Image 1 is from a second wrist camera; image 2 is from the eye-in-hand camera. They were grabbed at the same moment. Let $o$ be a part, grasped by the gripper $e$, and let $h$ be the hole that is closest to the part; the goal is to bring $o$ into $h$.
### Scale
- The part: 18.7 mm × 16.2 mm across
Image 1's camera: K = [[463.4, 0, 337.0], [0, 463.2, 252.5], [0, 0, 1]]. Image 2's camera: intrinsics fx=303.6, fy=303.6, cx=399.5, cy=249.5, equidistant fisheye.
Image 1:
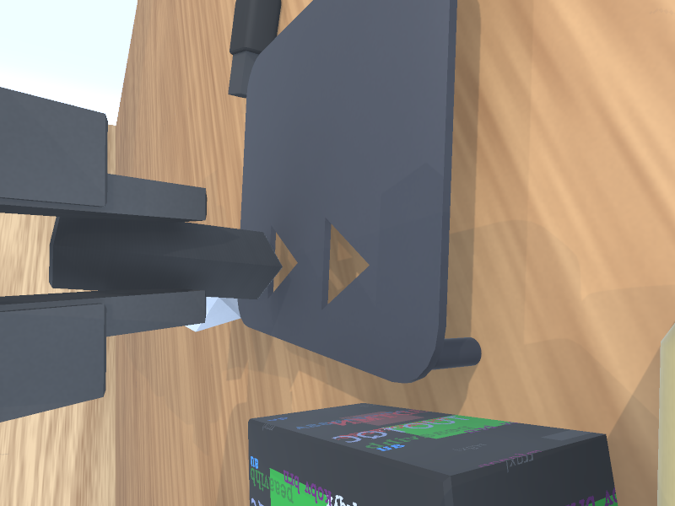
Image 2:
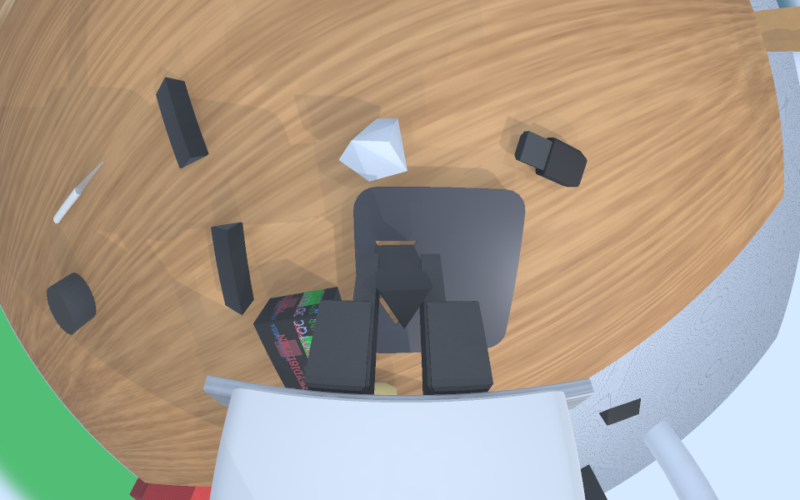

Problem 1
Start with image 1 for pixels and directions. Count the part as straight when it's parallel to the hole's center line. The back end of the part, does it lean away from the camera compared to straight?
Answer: Yes

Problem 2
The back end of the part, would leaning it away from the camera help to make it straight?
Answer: No

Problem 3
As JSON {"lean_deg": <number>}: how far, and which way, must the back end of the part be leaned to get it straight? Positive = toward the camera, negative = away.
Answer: {"lean_deg": 2}

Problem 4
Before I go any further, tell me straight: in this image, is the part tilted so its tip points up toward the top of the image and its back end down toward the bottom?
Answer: No

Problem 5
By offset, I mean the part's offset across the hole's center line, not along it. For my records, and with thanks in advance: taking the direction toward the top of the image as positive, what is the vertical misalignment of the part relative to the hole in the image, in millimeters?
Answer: -1.2 mm

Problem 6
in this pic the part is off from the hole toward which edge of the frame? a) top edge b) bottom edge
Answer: b

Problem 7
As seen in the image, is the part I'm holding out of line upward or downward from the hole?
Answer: downward
